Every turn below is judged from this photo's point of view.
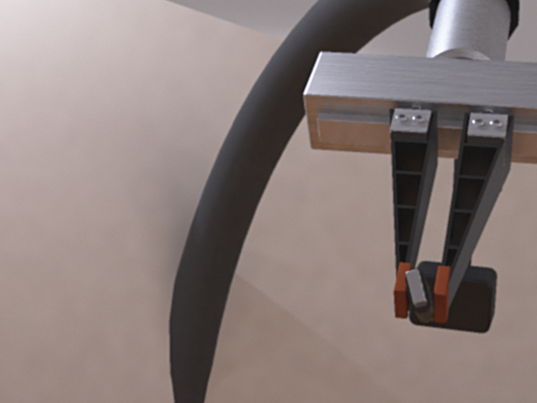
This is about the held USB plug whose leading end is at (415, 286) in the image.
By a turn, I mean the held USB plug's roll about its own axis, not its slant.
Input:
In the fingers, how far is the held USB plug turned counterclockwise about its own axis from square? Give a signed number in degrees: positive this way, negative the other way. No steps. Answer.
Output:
+20
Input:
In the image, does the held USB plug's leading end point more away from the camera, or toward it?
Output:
toward
